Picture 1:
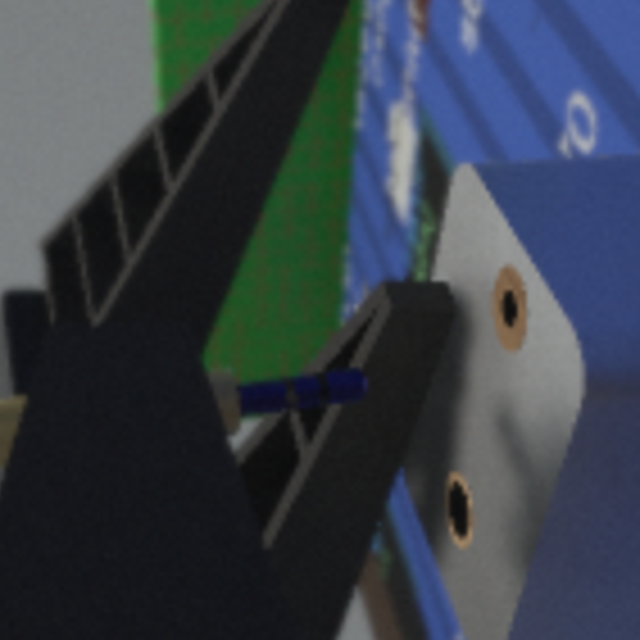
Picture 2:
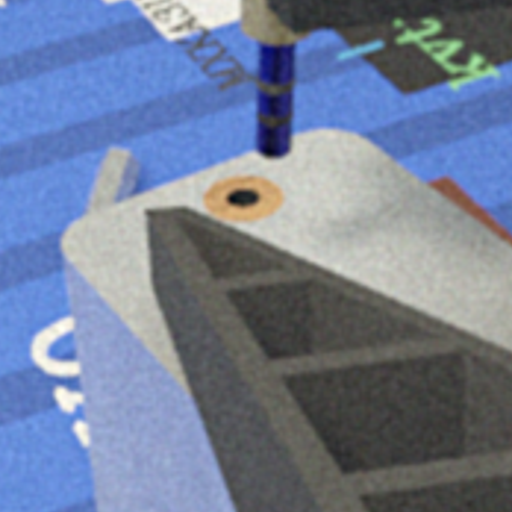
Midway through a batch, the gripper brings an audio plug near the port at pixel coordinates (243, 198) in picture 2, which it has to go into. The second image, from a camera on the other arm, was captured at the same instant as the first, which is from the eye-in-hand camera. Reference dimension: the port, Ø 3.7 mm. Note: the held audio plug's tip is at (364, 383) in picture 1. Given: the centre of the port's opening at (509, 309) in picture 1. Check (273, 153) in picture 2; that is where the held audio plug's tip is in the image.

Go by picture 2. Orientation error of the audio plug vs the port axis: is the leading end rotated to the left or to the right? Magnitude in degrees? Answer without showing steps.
left, 4°

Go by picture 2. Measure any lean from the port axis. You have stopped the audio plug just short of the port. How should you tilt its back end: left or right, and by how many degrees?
Left, 4°

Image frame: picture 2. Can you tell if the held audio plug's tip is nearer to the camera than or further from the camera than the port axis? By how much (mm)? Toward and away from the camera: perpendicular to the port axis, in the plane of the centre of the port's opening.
nearer, 10 mm

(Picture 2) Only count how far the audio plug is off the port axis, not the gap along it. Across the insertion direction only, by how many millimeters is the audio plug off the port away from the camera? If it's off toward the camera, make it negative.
-10 mm

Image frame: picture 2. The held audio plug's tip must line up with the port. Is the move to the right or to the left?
left
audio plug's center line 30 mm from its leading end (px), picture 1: (80, 422)
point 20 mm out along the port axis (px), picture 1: (309, 322)
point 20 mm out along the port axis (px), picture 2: (233, 33)
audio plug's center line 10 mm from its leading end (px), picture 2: (276, 63)
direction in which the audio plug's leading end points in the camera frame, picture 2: [0.06, 0.84, 0.53]
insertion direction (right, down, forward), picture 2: [0.12, 0.85, 0.52]
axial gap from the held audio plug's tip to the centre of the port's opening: 13 mm
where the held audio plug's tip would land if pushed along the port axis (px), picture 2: (277, 257)
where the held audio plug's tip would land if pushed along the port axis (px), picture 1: (480, 375)
